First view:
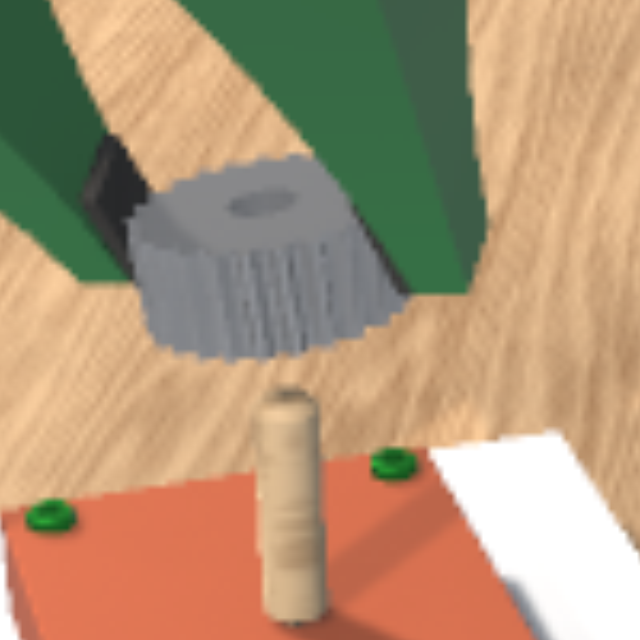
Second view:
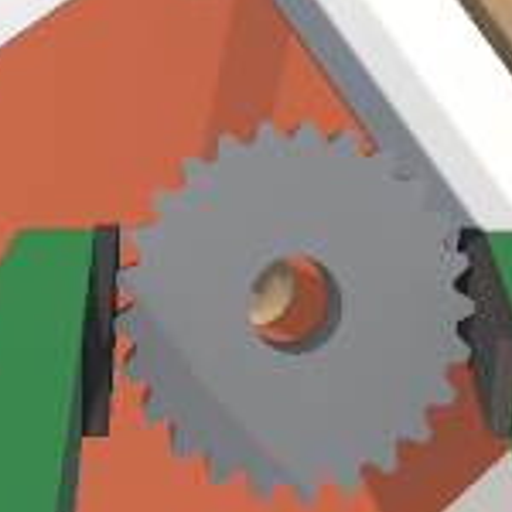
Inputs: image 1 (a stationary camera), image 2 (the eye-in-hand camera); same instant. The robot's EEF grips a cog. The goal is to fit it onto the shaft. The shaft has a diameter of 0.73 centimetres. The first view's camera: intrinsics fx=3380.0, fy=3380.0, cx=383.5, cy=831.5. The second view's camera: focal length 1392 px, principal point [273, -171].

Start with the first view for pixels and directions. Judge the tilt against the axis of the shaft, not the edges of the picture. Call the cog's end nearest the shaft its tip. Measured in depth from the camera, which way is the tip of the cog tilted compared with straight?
Toward the camera

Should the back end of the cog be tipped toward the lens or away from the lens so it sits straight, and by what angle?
Toward the lens, 4.4°

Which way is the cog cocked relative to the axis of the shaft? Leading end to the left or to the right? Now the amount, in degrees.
6.4° right

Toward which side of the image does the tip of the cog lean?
Right
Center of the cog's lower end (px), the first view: [280, 306]
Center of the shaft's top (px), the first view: [285, 396]
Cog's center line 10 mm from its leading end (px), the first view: [265, 218]
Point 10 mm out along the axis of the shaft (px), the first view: [280, 313]
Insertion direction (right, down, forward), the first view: [0.03, 0.82, 0.57]
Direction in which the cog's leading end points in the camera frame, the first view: [0.15, 0.85, 0.51]
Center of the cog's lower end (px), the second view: [283, 295]
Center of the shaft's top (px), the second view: [258, 286]
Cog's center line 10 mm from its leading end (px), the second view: [293, 303]
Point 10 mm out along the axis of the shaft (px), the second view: [280, 294]
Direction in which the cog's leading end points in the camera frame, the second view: [-0.08, 0.26, 0.96]
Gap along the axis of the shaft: 11 mm
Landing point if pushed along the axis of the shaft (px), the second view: [258, 286]
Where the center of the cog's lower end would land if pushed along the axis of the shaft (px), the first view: [285, 396]

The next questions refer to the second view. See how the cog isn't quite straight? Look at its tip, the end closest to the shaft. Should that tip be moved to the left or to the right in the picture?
Left
